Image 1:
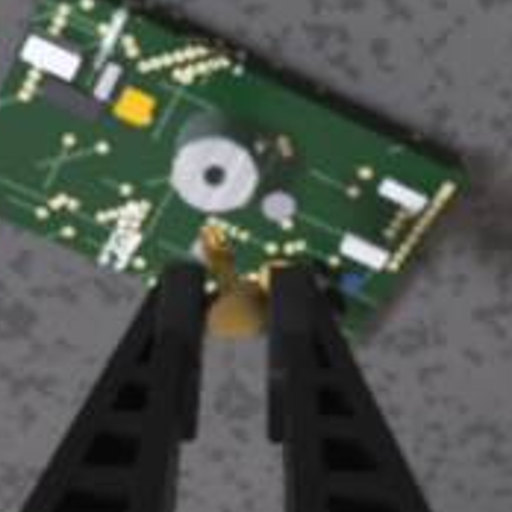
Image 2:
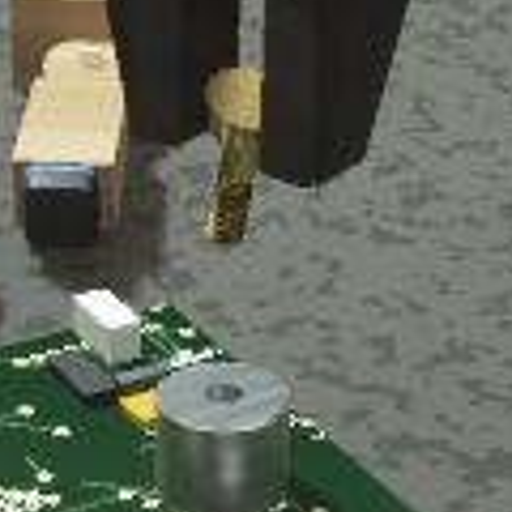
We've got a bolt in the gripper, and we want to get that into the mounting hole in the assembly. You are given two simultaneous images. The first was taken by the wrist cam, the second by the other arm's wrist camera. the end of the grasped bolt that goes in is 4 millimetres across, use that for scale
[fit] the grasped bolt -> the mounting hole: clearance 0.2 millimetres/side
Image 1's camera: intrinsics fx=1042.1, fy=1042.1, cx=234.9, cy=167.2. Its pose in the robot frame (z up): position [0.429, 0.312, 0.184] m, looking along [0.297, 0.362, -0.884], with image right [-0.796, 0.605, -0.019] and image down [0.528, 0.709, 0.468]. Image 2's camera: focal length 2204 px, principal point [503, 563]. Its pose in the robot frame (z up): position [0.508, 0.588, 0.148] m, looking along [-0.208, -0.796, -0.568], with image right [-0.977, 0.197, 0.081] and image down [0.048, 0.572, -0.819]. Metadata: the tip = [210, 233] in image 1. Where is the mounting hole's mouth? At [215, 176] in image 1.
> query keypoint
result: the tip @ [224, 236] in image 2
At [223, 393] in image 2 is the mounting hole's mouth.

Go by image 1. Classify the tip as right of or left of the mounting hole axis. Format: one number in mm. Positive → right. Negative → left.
0.0

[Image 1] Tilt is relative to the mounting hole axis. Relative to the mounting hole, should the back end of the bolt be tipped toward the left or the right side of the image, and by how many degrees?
Toward the left side, 16 degrees

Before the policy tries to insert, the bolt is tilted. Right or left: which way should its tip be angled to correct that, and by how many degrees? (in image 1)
Right, 16 degrees

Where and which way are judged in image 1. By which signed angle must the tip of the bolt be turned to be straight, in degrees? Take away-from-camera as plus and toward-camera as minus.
+8°

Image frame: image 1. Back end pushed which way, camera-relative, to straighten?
Toward the camera.
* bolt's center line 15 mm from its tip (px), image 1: [232, 297]
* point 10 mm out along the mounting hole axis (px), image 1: [212, 204]
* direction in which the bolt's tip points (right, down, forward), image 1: [-0.24, -0.59, 0.77]
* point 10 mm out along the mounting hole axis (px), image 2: [224, 313]
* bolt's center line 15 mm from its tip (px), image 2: [246, 126]
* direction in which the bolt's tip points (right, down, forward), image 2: [-0.24, 0.63, 0.74]
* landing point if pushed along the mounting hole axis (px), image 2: [223, 393]
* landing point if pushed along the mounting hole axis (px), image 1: [215, 176]
